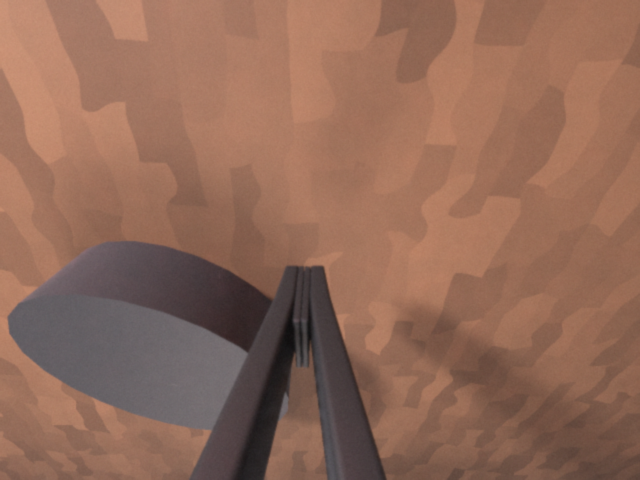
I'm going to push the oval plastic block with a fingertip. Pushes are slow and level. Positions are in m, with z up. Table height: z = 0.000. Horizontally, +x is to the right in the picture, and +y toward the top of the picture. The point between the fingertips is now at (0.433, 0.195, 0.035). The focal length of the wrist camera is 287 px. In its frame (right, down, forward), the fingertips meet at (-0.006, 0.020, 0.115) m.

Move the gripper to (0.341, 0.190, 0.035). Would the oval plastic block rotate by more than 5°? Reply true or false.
true

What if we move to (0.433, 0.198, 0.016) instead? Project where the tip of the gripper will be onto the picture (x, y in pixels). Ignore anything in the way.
(307, 253)

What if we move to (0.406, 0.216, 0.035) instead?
(230, 244)

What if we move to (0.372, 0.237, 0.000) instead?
(163, 157)

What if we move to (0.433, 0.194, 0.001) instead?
(308, 243)

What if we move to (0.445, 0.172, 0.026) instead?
(333, 312)
